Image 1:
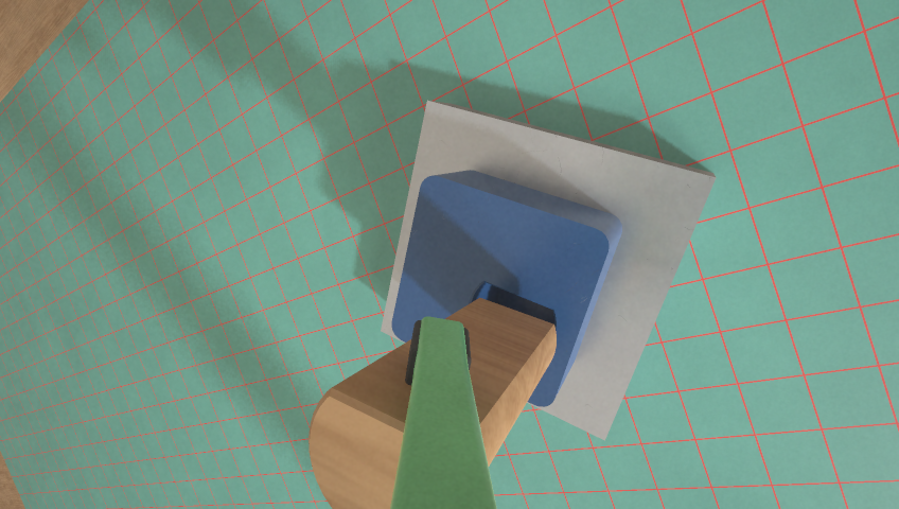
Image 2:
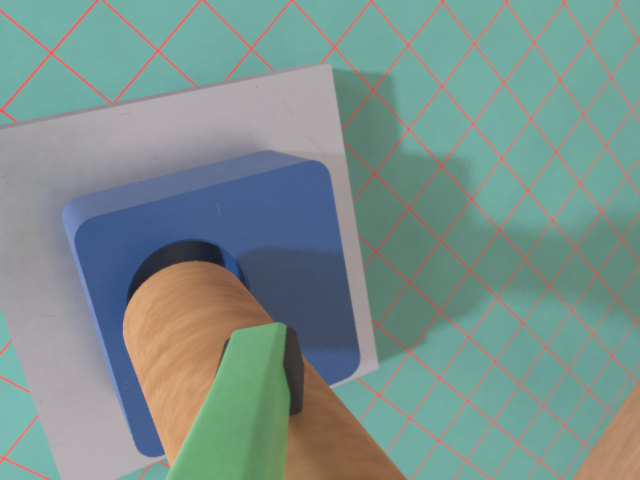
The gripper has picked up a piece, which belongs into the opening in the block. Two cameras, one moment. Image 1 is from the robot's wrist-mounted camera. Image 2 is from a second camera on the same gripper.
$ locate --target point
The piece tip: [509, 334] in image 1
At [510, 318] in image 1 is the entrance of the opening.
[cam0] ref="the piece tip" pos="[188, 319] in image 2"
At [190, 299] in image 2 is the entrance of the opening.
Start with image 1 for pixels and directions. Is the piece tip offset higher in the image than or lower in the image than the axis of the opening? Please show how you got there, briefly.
Tip at [509, 334], opening at [510, 318]
Gap along the axis ≈ 13.5 mm
Pushed straight in, it lands at [520, 322]
Its miss has a component of 2.2 px down in the image
Scale that way ≈ 2.3 px/mm
Offset = 2.2 / 2.3 = 1.0 mm
Answer: Lower
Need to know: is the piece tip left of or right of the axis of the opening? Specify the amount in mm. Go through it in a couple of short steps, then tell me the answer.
Tip at [509, 334], opening at [510, 318]
Gap along the axis ≈ 13.5 mm
Pushed straight in, it lands at [520, 322]
Its miss has a component of 10.6 px right
Scale that way ≈ 2.38 px/mm
Offset = 10.6 / 2.38 = 4.5 mm
Answer: 4.5 mm right
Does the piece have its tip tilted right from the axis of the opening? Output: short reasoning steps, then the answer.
Tip at [509, 334]
50 mm back along its center line: [462, 381]
If it were straight, that would be at [452, 396]
The difference has a component of 9.9 px right
At about 3.23 px/mm, that's 9.9 / 3.23 = 3.1 mm
Its tail end leans asin(3.1 / 50) = 4° that way, so its tip points left
Answer: No
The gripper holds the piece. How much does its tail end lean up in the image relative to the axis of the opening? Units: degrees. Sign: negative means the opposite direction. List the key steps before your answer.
Tip at [509, 334]
50 mm back along its center line: [462, 381]
If it were straight, that would be at [452, 396]
The difference has a component of 16.8 px up in the image
At about 3.13 px/mm, that's 16.8 / 3.13 = 5.4 mm
Its tail end leans asin(5.4 / 50) = 6° that way, so its tip points down in the image
Answer: +6
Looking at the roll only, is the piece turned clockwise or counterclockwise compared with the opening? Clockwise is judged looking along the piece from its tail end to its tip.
Counterclockwise
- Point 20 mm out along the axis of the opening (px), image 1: [492, 336]
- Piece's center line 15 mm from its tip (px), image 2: [202, 344]
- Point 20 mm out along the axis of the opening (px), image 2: [209, 320]
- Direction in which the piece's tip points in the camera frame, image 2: [-0.43, -0.33, 0.84]
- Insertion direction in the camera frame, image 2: [-0.44, -0.21, 0.87]
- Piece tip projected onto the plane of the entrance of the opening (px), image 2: [176, 305]
